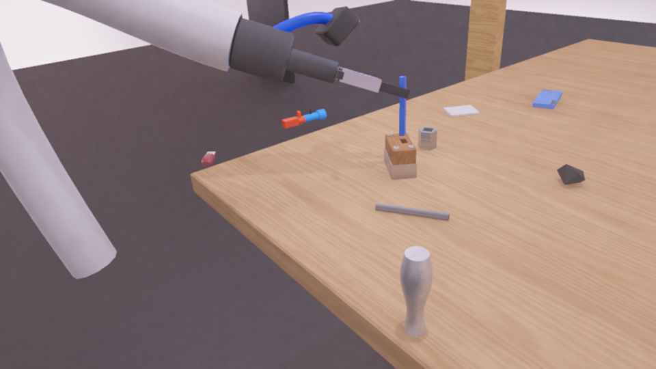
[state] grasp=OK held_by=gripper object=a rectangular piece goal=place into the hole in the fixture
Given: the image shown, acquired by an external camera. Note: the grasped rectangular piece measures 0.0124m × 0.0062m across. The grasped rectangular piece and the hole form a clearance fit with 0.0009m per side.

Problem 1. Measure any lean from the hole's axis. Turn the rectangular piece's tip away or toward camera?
away
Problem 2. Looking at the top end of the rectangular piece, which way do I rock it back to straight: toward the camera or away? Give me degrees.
Toward the camera, 12°
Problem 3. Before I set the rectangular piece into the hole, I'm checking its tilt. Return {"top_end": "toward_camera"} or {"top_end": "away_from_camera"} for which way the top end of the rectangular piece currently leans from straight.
{"top_end": "away_from_camera"}
